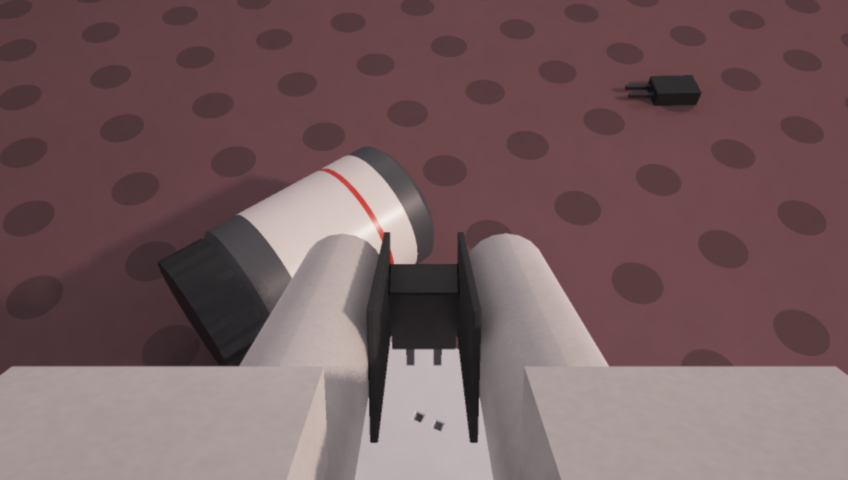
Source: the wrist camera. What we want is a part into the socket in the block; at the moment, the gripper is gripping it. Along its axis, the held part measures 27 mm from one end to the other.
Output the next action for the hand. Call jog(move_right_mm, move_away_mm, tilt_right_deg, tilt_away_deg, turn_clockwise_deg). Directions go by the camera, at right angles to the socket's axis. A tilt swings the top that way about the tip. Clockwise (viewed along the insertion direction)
jog(1.5, 2.7, 1, 0, 24)
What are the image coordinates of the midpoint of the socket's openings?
(428, 421)
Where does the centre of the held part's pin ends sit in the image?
(424, 361)
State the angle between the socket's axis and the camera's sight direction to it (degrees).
23
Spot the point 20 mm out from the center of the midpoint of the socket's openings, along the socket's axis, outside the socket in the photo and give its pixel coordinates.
(430, 383)
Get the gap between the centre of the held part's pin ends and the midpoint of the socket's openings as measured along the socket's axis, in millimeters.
34.5
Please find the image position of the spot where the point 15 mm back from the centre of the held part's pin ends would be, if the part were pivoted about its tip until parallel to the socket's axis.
(425, 320)
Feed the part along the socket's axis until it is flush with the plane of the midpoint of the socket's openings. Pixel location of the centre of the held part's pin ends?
(421, 431)
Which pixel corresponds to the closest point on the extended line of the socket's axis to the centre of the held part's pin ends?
(432, 349)
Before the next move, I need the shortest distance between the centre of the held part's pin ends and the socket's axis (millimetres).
3.1
